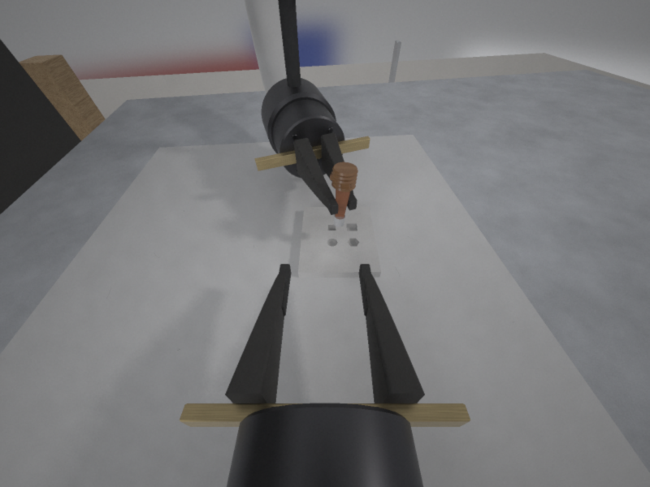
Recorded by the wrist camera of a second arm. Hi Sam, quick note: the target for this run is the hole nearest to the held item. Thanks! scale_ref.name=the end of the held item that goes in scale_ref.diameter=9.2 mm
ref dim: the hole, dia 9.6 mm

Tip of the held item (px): x=338, y=223
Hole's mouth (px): x=332, y=242
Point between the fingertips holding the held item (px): x=344, y=207
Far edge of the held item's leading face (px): x=338, y=220
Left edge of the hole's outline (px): x=327, y=242
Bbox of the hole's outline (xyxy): [327, 238, 337, 246]
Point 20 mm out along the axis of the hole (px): x=332, y=227
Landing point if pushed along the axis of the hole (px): x=338, y=242
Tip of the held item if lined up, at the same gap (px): x=332, y=223
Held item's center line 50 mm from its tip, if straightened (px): x=340, y=171
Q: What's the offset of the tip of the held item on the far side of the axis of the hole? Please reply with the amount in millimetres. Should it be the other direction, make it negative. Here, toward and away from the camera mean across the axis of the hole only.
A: -0.2
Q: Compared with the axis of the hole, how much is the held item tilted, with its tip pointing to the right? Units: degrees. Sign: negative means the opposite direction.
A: -4
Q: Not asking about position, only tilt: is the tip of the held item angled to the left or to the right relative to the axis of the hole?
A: Left
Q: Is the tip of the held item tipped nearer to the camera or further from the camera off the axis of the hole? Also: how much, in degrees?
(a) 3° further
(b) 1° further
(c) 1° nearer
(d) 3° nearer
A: d
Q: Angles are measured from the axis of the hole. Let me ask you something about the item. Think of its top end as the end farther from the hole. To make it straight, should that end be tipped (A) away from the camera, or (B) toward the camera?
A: B
